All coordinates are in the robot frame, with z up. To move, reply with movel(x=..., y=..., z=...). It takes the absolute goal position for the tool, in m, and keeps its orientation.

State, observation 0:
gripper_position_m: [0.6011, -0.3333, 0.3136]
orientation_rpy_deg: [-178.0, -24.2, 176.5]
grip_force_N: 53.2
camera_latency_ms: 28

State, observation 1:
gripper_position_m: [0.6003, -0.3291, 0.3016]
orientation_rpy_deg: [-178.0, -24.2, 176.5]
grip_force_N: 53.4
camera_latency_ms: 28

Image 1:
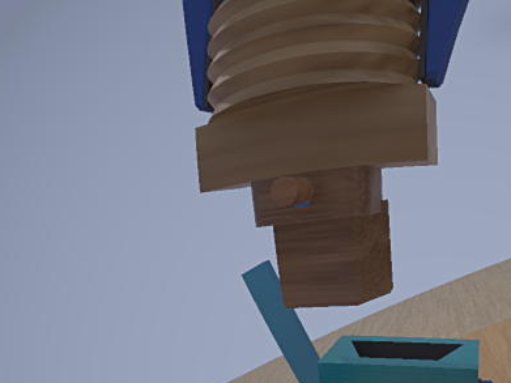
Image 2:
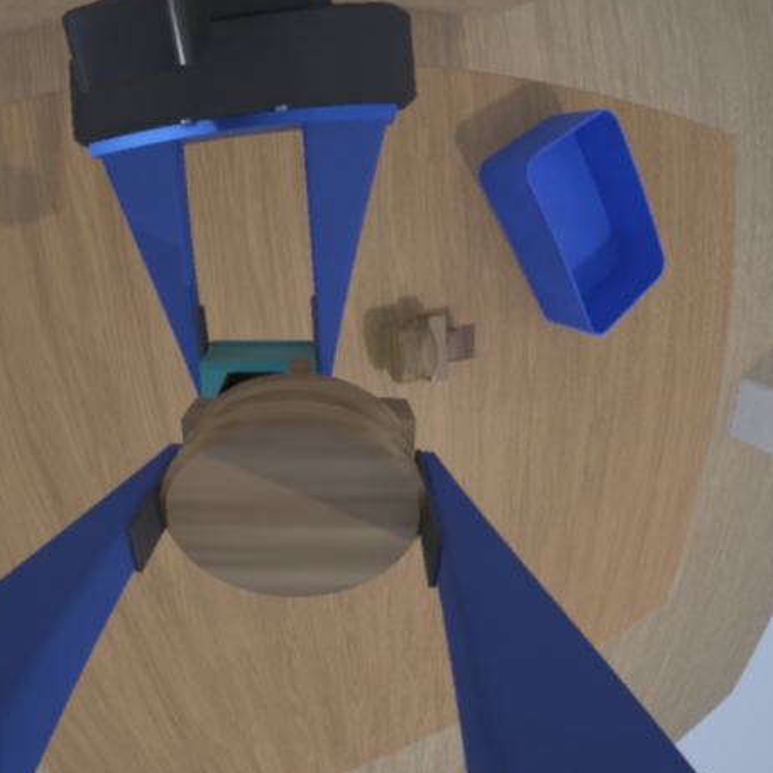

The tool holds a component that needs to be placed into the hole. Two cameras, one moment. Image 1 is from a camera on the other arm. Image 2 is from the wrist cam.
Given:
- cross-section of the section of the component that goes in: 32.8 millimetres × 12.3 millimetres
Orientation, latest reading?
[-178.0, -24.2, 176.5]

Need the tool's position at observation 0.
[0.6011, -0.3333, 0.3136]

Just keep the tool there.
movel(x=0.6003, y=-0.3291, z=0.3016)
